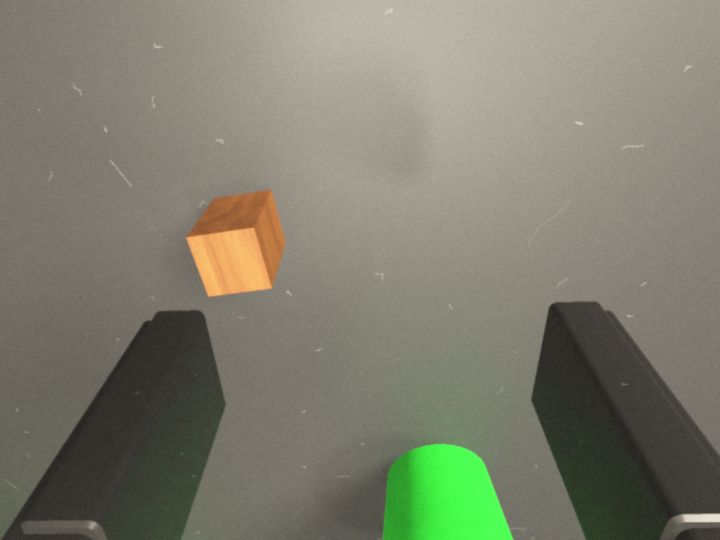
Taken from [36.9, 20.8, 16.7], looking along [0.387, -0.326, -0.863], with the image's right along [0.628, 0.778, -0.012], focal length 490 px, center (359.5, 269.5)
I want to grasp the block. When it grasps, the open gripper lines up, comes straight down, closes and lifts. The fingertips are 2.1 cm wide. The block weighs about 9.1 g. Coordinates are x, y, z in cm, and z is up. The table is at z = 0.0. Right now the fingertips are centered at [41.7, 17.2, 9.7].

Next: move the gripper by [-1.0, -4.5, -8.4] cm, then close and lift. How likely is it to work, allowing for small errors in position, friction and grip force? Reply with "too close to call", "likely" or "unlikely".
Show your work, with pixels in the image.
Open fingertips: [171, 246] and [337, 242]
Their height above the table: 1.3 cm
Way in: clear.
The fingers overlap it by 1.9 cm from their tips.
Width at the pads: 2.2 cm
Once gripped, the pads press on it head-on.
Weight: about 9.1 g
Center of mass: [241, 240], 0.5 cm horizontally from the middle of where it's gripped
The pads can hold that.
Answer: likely

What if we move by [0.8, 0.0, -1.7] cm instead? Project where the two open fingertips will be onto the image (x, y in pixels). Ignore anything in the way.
[263, 329] and [531, 324]

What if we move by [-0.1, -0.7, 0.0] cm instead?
[186, 374] and [501, 369]

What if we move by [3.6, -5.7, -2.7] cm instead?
[197, 465] and [395, 462]

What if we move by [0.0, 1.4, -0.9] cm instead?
[278, 295] and [590, 288]

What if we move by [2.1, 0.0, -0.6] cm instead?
[297, 404] and [580, 399]

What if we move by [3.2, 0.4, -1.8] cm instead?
[347, 380] and [596, 376]
